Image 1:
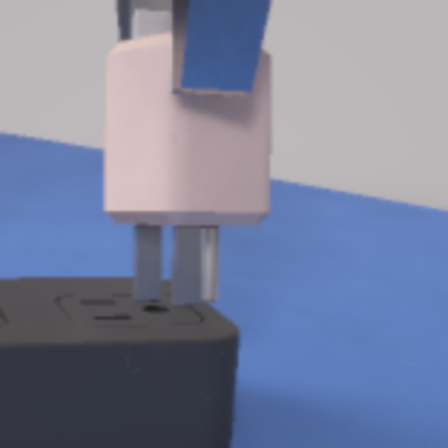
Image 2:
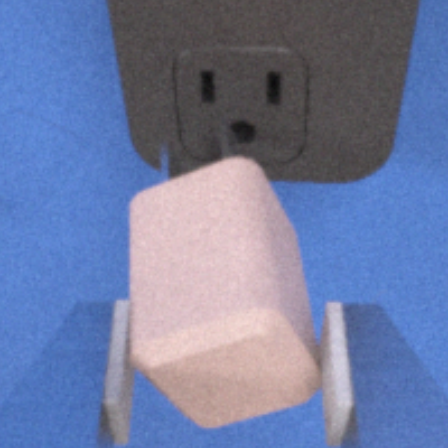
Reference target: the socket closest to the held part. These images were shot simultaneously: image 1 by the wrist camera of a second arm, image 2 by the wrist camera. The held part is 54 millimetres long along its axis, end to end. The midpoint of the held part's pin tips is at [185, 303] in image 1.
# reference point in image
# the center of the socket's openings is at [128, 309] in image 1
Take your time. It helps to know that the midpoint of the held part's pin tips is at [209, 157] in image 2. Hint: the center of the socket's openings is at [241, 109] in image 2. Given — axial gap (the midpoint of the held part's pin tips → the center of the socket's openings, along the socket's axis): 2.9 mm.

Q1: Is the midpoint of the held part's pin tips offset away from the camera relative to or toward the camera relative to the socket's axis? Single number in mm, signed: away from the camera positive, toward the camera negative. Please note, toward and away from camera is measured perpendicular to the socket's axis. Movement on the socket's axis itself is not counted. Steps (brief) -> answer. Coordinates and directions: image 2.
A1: Image 2: tip at [209, 157], socket at [241, 109]
Image 1: tip at [185, 303], socket at [128, 309]
Let g be the gap along the axis, d the offset away from image 2's camera, and s the offset to the right in image 2
s ≈ -4.9 mm
In image 2 it looks 10.4 mm out along the axis: 0.62 g + 0.79 d + 0.02 s = 10.4
In image 1 it looks 1.9 mm out along the axis: 0.97 g + 0.03 d + 0.25 s = 1.9
Solving: g = 2.9 mm, d = 11.0 mm
Final answer: 11.0
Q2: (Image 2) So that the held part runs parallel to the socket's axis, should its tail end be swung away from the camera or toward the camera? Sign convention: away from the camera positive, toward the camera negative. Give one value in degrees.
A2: 1
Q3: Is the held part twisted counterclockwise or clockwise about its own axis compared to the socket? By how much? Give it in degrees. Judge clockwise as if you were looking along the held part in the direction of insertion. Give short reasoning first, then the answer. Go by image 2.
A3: Across its tip, its midline runs from [178, 169] to [241, 145]
Matched to the socket, that would run from [174, 160] to [243, 154]
So it's rolled about 21° counterclockwise
Final answer: Counterclockwise, 21°
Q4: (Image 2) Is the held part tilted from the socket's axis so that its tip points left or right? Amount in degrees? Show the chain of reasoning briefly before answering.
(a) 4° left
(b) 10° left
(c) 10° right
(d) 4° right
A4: Tip at [209, 157]
50 mm back along its center line: [230, 364]
If it were straight, that would be at [175, 364]
The difference has a component of 54.3 px right
At about 6.19 px/mm, that's 54.3 / 6.19 = 8.8 mm
Its tail end leans asin(8.8 / 50) = 10° that way, so its tip points left
Final answer: b
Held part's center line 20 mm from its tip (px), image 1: [187, 206]
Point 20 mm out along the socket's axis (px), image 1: [133, 215]
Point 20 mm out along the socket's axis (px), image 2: [231, 179]
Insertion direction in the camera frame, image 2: [0.10, -0.76, 0.64]
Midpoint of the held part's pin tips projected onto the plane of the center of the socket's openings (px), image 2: [210, 148]
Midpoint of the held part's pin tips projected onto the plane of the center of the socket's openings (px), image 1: [184, 316]
